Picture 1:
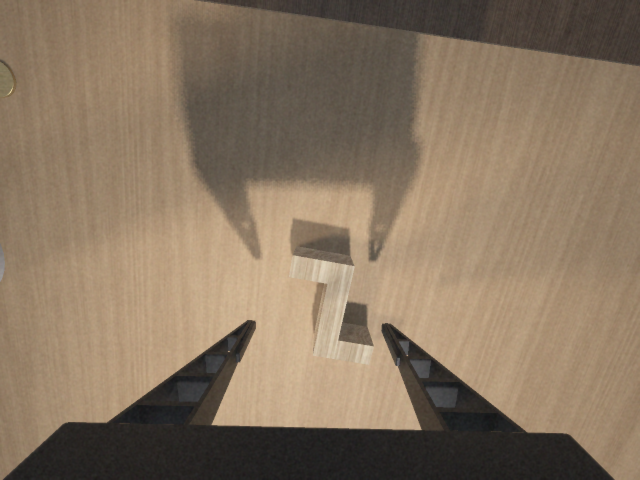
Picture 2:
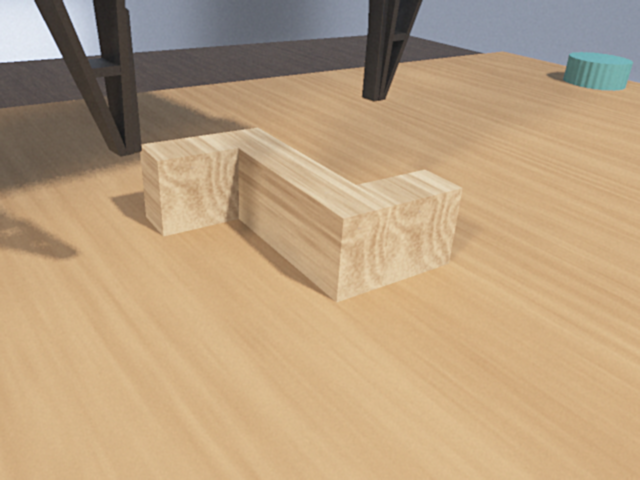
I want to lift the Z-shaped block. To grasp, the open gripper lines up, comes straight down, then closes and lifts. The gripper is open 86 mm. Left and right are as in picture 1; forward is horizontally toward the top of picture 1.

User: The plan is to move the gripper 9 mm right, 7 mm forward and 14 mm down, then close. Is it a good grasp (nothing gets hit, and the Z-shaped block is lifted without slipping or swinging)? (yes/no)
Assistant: no

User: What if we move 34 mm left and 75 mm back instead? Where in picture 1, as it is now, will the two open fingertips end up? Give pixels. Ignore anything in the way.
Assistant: (216, 413) and (330, 416)

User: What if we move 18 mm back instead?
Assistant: (257, 347) and (379, 349)

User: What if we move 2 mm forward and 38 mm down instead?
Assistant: (268, 297) and (370, 299)

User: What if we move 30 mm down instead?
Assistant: (265, 303) and (372, 305)
